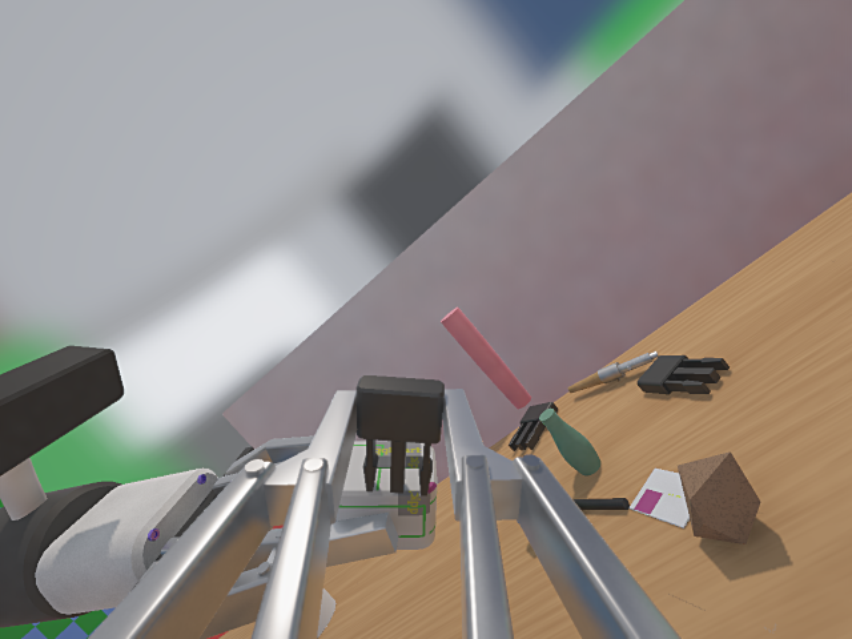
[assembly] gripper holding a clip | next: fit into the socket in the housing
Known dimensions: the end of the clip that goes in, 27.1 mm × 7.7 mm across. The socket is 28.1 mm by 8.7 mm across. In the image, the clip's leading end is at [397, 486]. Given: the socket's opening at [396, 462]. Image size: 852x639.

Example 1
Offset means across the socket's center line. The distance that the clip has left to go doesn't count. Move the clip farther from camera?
Yes

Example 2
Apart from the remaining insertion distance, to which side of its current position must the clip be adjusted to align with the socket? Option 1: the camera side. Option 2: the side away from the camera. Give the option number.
2

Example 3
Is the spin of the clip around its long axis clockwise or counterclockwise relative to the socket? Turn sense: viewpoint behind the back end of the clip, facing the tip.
Clockwise

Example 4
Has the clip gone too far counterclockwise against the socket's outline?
No

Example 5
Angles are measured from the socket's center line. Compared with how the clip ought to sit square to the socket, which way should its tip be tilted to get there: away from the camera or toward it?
Toward it

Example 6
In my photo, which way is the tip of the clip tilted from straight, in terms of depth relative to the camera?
Away from the camera

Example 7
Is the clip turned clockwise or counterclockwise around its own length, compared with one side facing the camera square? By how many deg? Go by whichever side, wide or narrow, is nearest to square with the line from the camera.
5° clockwise

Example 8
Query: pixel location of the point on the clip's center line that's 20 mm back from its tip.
[398, 447]

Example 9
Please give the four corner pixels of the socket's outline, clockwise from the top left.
[365, 456], [427, 456], [427, 468], [363, 468]

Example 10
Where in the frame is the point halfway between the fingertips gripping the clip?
[400, 405]

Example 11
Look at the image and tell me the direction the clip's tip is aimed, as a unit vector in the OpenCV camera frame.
[-0.06, 0.92, 0.39]

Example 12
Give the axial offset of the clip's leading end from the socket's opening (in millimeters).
0.9

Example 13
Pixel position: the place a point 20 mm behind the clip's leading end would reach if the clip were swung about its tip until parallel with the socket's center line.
[397, 444]

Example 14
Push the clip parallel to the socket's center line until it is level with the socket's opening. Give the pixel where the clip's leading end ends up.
[397, 488]

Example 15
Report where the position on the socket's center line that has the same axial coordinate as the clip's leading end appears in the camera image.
[396, 460]
